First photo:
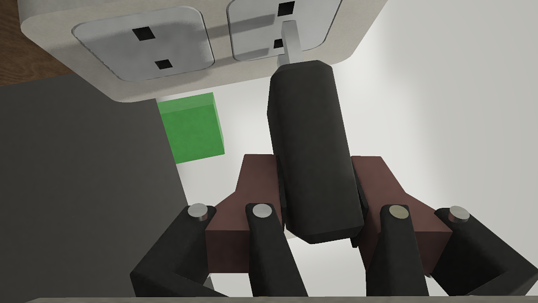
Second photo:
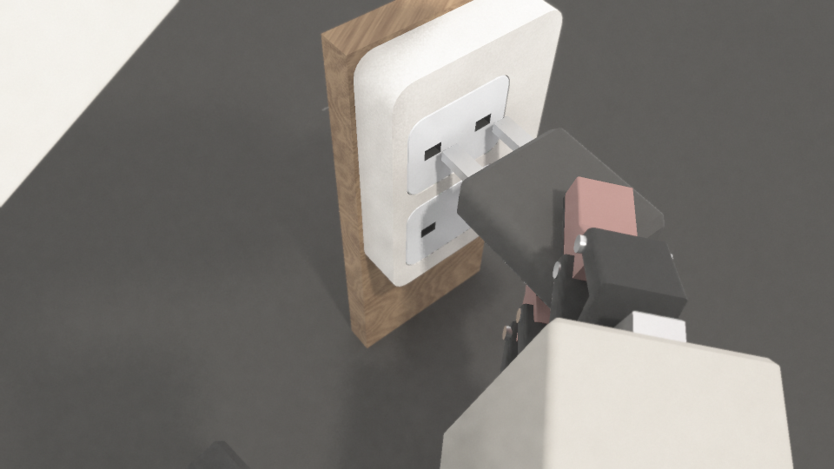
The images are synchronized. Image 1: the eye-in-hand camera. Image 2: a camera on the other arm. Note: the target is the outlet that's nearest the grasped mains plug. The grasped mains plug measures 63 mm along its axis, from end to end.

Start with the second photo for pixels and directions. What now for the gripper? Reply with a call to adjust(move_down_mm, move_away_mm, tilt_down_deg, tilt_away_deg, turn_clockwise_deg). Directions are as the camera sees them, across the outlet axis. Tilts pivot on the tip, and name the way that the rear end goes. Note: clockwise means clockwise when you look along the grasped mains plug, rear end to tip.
adjust(3.4, -2.1, -3, -1, 0)
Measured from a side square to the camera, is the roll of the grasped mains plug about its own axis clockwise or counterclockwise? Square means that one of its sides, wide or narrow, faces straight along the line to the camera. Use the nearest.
clockwise
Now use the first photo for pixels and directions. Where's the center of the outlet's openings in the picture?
(282, 27)
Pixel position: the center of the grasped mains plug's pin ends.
(284, 42)
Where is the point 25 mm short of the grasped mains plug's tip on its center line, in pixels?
(298, 114)
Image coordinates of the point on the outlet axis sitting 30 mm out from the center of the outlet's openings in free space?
(303, 116)
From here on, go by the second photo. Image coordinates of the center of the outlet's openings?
(458, 136)
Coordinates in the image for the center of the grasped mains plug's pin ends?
(474, 136)
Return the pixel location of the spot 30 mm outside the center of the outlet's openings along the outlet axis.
(522, 190)
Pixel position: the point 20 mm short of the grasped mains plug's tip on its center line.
(514, 174)
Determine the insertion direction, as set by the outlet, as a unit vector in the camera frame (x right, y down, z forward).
[-0.63, -0.62, 0.46]
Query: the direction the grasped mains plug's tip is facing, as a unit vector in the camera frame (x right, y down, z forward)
[-0.61, -0.66, 0.43]
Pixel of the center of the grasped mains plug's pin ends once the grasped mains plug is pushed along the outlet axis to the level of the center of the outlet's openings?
(467, 131)
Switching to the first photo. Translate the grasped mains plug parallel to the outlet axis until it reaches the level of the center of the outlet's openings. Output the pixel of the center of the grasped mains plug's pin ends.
(282, 33)
